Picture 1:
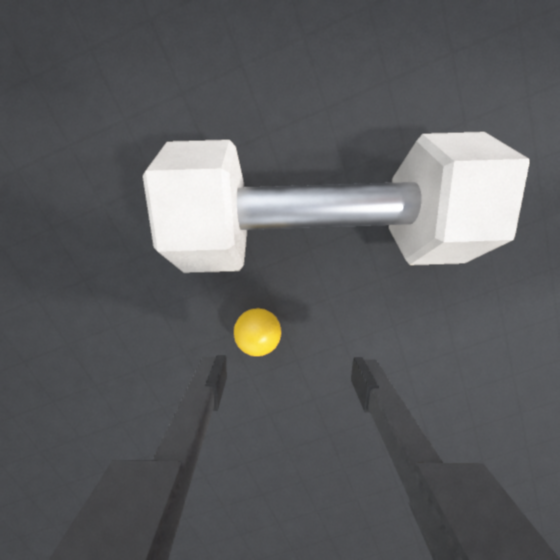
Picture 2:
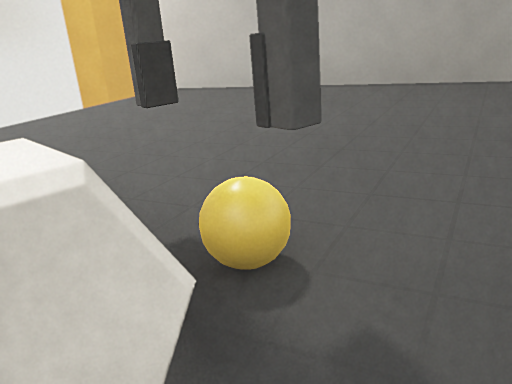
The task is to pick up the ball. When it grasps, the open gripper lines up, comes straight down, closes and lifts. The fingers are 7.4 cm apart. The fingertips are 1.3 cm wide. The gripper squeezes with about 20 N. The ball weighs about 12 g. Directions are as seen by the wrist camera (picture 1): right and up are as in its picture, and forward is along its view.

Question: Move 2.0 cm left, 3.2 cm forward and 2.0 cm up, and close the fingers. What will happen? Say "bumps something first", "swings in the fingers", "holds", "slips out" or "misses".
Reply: holds
